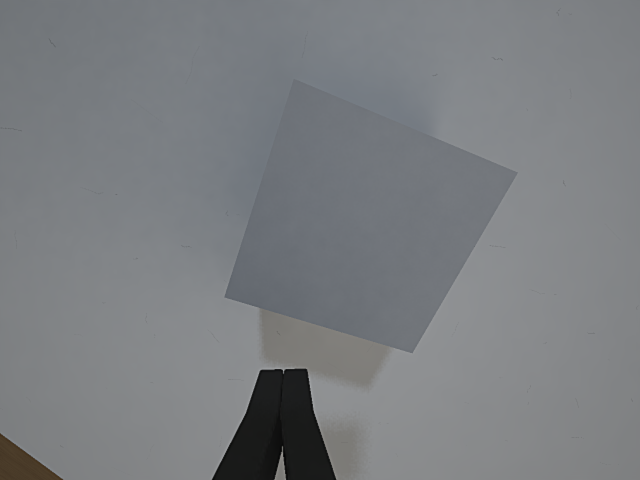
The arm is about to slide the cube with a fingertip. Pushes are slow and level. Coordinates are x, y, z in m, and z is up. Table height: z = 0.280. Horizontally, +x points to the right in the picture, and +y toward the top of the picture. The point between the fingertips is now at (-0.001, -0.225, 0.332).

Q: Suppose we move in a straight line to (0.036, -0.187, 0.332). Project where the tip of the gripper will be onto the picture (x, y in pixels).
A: (387, 300)

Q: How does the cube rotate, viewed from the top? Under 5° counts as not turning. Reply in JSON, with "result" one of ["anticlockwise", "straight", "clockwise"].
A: {"result": "anticlockwise"}
